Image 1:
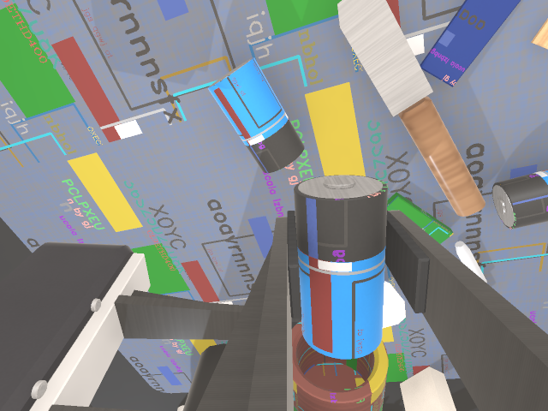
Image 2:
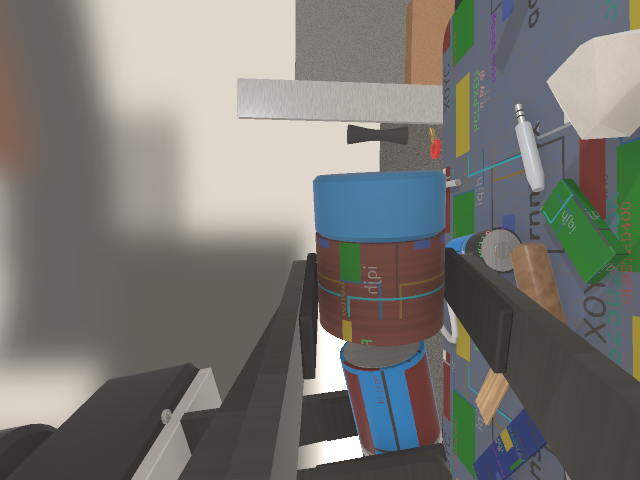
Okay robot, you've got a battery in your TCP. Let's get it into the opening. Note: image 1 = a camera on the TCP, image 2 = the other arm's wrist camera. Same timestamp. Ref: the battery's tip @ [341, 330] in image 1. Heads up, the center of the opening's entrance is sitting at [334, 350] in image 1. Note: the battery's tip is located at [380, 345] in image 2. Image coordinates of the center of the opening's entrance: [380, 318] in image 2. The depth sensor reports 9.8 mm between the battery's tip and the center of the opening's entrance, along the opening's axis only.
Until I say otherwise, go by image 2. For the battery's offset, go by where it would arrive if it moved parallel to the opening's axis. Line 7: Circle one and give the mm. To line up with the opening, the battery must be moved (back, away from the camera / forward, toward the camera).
Forward, toward the camera, 2.2 mm

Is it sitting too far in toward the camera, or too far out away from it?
Too far out away from it
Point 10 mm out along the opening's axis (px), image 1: [334, 330]
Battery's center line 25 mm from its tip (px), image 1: [340, 263]
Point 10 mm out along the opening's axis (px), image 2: [380, 350]
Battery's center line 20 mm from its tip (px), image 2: [393, 403]
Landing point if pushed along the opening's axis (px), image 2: [380, 315]
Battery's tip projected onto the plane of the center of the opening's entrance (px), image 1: [340, 349]

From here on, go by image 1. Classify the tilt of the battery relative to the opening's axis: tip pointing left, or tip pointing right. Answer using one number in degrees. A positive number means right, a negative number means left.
+2
